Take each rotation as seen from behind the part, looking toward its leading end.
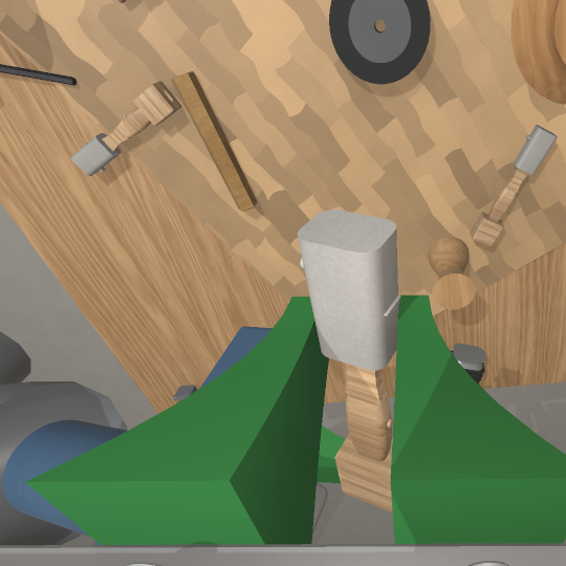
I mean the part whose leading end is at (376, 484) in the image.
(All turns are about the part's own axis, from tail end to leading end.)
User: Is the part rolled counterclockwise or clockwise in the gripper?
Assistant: Clockwise
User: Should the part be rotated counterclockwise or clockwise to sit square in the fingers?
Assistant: Counterclockwise
